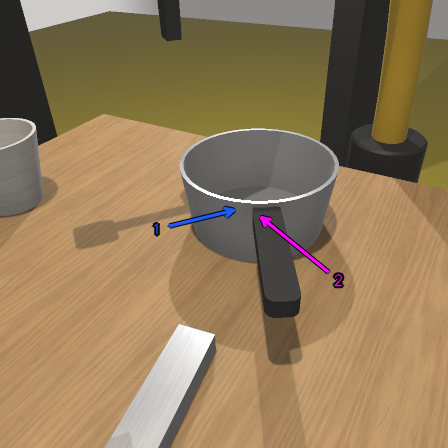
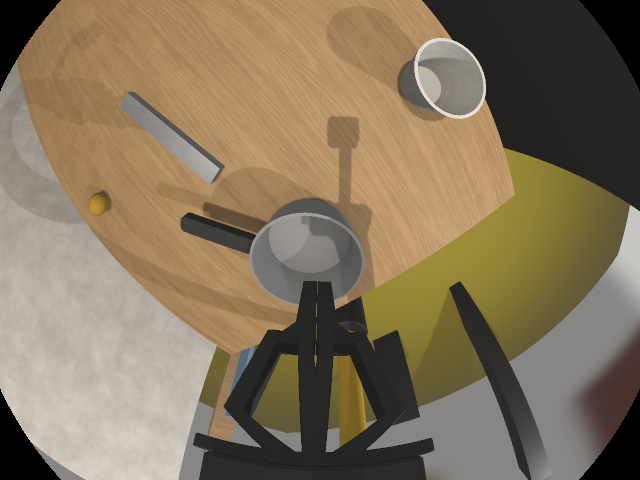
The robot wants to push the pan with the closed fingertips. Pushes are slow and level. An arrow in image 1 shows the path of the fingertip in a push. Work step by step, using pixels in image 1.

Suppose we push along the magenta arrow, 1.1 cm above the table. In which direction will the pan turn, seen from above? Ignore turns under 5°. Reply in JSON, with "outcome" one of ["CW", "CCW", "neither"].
Center of mass: (258, 202)
Path: (327, 271) to (261, 217)
The line of the push goes through the center of mass.
That leaves almost no lever to turn it.
Answer: {"outcome": "neither"}
